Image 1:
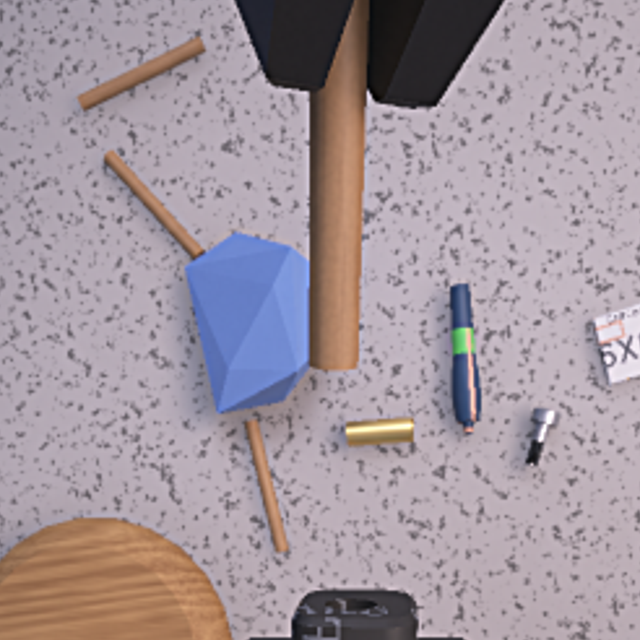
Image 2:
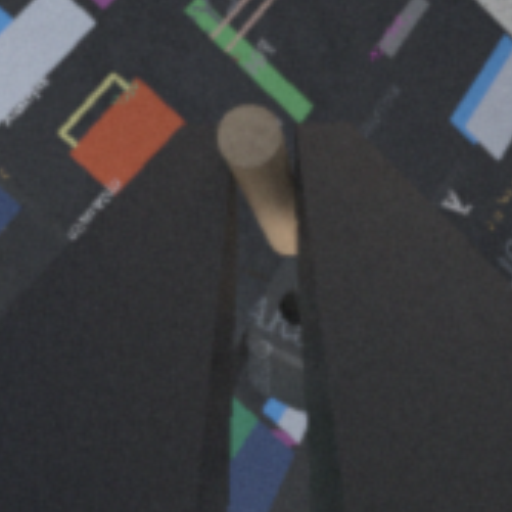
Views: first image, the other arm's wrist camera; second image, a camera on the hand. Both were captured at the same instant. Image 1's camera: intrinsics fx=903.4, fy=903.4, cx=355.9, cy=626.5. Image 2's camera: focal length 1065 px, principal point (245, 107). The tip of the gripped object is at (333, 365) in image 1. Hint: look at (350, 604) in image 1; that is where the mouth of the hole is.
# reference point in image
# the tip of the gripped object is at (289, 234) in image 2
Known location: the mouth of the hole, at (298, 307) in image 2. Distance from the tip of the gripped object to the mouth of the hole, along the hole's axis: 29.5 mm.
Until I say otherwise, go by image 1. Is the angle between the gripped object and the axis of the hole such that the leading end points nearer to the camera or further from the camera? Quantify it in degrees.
Further, 14.4°
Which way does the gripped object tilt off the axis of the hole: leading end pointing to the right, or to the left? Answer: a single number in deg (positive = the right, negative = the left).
-1.3
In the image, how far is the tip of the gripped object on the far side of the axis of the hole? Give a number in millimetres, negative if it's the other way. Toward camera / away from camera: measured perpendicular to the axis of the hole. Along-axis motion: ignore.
0
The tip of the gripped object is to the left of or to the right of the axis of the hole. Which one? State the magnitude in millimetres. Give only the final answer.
Left, 2 mm
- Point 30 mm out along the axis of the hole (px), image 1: (351, 361)
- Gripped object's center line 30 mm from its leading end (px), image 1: (338, 74)
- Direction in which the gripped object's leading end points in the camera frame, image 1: [-0.03, 0.88, 0.47]
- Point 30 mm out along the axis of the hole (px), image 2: (303, 237)
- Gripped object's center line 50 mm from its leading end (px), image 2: (255, 152)
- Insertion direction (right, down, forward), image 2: [0.02, 0.50, 0.87]
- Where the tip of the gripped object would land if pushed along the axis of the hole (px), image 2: (286, 302)
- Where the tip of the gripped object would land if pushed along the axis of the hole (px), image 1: (333, 604)
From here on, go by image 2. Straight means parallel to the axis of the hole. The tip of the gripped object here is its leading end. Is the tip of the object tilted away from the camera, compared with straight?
Yes
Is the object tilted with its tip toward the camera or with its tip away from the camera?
It's tilted 13.9° with its tip away from the camera.
